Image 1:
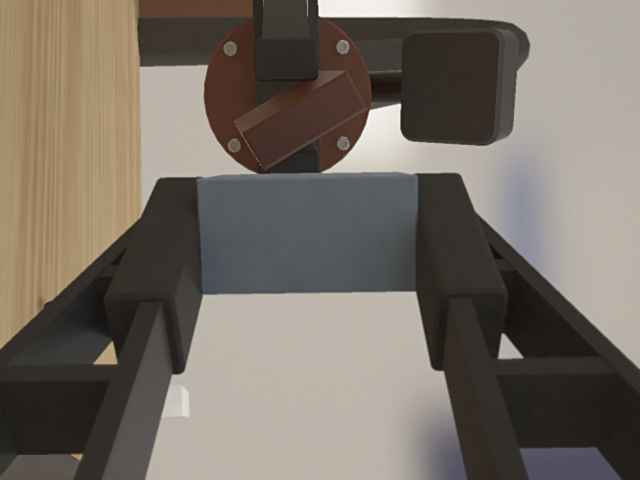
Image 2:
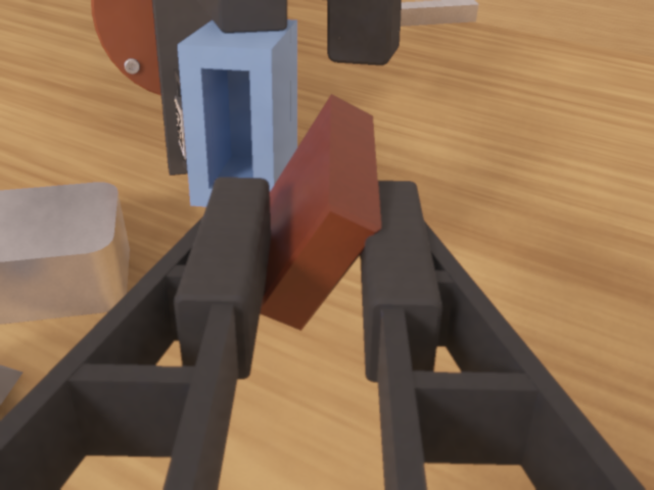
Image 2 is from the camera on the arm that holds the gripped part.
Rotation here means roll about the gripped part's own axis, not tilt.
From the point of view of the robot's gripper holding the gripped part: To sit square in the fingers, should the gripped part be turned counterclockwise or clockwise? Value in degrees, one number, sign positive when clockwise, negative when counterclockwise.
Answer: -29
